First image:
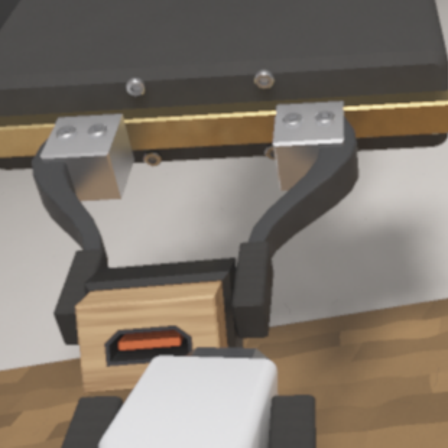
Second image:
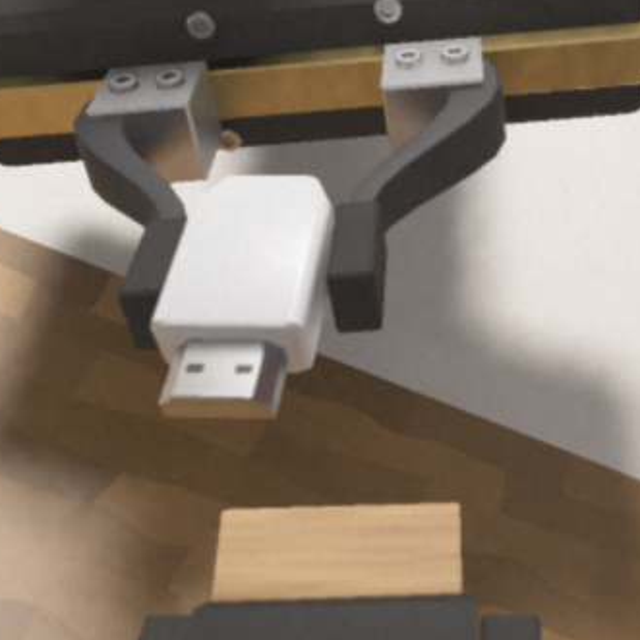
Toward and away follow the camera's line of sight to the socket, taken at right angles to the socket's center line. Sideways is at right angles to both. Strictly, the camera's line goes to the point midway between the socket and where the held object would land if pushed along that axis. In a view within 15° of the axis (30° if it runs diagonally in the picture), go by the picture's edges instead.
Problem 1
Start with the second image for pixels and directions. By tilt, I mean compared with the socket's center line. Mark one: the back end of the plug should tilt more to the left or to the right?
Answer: left

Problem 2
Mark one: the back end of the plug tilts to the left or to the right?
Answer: right

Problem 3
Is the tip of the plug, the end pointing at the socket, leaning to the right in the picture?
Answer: No

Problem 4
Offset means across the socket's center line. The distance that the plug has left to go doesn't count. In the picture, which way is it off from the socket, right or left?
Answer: left

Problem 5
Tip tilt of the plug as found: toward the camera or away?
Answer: As found, the tip is tilted 5° toward the camera.

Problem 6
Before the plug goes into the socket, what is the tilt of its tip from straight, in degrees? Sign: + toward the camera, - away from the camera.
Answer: +5°

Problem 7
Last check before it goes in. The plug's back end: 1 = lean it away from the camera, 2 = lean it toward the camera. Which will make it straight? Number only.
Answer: 2
